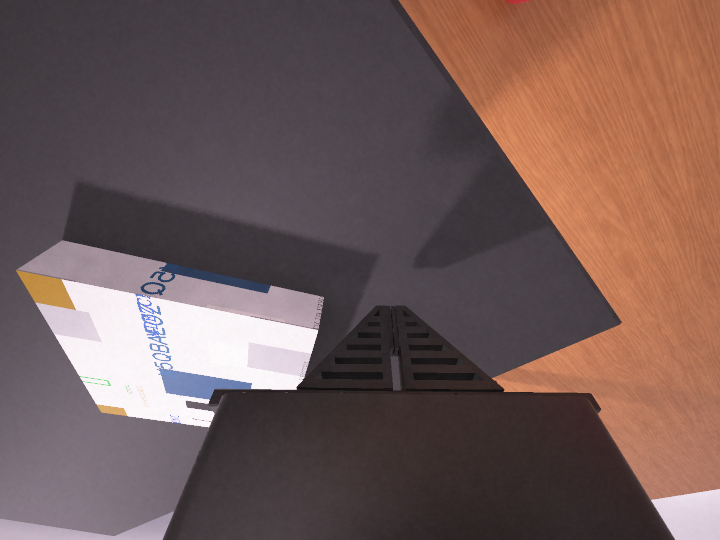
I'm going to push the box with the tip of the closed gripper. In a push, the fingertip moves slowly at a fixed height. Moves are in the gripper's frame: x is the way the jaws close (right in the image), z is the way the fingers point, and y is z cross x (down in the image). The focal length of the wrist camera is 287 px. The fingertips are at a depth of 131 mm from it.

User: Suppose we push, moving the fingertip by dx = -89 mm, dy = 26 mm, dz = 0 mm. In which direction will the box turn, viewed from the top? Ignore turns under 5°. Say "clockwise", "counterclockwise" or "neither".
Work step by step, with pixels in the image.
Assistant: The push goes from (390, 309) to (216, 343).
In the image, it goes mostly left.
The center of mass is at (199, 361). Projected to the push's height, it's at (197, 365).
The push's line passes above the center of mass.
Pushing left, above the center of mass, turns it counterclockwise.
Answer: counterclockwise

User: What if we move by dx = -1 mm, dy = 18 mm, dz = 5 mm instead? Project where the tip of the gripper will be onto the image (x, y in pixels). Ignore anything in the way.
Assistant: (386, 327)
